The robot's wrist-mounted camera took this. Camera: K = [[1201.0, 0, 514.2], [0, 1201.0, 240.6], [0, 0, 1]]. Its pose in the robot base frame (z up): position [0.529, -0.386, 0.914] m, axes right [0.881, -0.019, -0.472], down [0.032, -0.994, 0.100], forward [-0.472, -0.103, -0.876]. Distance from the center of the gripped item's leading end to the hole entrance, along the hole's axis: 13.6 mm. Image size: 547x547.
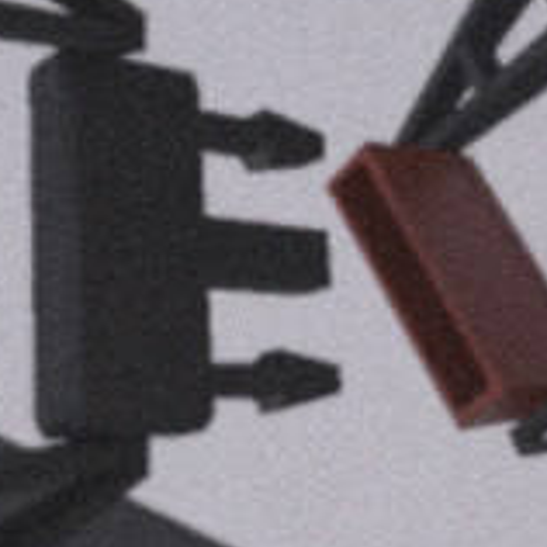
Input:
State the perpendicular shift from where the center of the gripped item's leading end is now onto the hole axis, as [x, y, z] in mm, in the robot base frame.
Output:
[1.7, -1.9, 0.4]
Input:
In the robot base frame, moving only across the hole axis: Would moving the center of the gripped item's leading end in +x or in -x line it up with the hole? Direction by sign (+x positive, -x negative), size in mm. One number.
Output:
1.7
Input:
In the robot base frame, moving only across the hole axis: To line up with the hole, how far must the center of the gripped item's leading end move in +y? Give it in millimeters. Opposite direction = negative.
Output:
-1.9
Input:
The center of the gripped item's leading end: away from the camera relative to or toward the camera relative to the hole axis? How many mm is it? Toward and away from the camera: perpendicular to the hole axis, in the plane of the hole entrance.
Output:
1.6 mm away
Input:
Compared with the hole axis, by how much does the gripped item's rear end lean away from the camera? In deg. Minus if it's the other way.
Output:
7
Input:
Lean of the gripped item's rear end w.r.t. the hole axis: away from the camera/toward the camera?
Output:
away
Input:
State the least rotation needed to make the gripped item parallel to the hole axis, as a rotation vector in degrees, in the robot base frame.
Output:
[4, 7, 0]
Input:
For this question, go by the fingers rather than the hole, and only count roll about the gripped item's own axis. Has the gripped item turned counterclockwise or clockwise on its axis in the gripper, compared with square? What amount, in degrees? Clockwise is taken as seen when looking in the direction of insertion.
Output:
12 degrees counterclockwise
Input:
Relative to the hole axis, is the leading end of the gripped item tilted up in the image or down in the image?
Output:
down
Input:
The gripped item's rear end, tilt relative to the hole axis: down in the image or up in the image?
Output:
up
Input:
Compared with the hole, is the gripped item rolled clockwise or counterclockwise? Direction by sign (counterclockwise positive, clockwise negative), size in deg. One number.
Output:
-25
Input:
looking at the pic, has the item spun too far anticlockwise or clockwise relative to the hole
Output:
clockwise
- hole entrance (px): (408, 281)
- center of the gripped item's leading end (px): (318, 263)
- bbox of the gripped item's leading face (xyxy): [296, 130, 343, 399]
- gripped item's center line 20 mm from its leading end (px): (160, 248)
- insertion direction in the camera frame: [0.58, 0.02, 0.82]
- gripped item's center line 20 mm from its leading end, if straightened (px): (174, 262)
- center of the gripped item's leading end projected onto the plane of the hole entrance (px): (398, 264)
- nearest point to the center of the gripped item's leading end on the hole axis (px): (329, 282)
